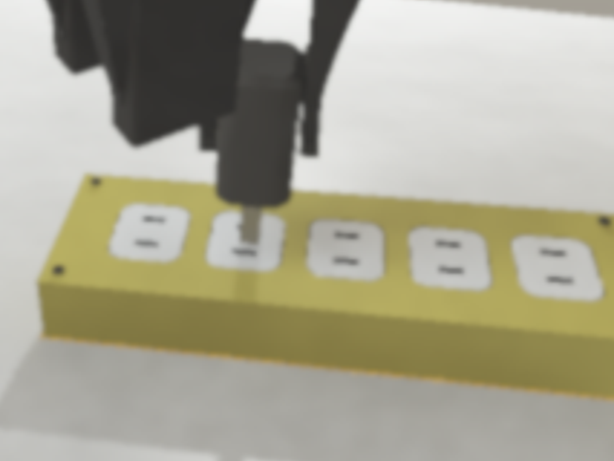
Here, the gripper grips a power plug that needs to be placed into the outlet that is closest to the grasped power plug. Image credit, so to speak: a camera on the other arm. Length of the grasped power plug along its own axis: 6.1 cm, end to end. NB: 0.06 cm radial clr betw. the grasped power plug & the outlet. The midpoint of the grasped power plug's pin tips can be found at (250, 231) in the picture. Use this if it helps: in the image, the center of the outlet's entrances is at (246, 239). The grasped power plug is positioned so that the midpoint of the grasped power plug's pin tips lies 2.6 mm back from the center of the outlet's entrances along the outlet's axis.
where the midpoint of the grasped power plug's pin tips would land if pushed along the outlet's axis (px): (250, 237)
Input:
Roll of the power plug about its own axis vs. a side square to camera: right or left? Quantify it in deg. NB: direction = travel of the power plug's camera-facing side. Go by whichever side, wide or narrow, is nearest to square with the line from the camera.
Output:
1.5° left
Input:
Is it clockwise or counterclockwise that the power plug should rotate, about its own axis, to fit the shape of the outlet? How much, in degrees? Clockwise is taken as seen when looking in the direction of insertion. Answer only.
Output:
1.8° clockwise
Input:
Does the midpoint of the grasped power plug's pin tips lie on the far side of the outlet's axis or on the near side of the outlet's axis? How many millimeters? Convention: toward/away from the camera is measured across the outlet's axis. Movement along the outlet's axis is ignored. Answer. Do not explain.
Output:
1 mm to the far side
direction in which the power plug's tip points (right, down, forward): [0.00, 0.86, 0.51]
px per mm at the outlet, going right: 3.2
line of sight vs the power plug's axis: 52.8°
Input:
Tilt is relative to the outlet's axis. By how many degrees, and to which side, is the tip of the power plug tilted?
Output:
2.3° to the left
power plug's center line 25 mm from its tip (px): (255, 164)
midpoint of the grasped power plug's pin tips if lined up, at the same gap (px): (246, 233)
